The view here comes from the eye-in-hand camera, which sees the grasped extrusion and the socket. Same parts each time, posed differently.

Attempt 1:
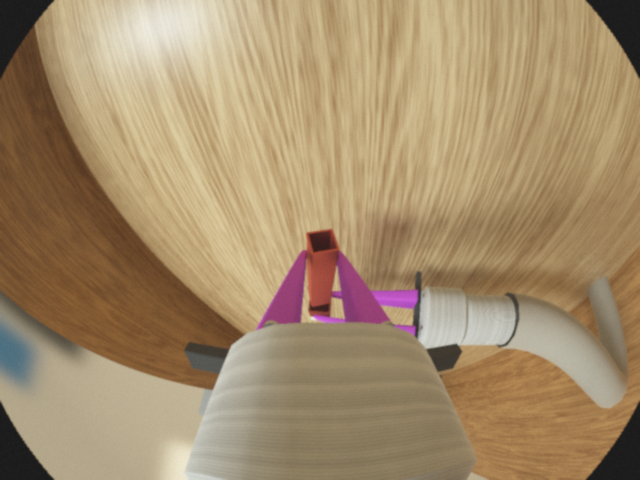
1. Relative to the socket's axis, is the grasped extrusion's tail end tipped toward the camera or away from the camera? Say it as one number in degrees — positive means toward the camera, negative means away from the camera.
-3
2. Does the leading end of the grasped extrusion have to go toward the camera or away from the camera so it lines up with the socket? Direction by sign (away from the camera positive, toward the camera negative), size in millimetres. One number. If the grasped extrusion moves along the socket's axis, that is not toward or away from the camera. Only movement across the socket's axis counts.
-2.8
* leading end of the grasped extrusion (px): (319, 296)
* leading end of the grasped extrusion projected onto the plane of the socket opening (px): (319, 300)

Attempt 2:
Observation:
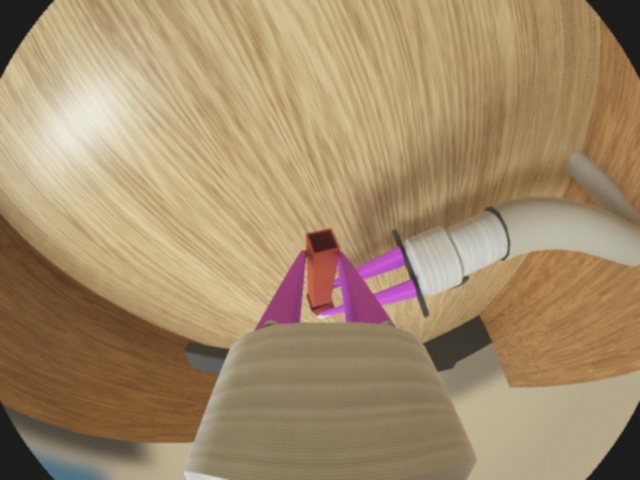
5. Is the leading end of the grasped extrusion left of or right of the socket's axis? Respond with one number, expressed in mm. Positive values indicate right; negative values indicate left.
5.8
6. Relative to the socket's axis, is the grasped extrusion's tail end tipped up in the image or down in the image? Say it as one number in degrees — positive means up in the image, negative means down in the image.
6
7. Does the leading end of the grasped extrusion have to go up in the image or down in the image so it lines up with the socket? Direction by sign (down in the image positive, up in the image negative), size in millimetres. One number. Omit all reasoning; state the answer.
-2.4
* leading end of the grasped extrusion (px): (319, 296)
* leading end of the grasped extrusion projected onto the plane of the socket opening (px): (323, 300)
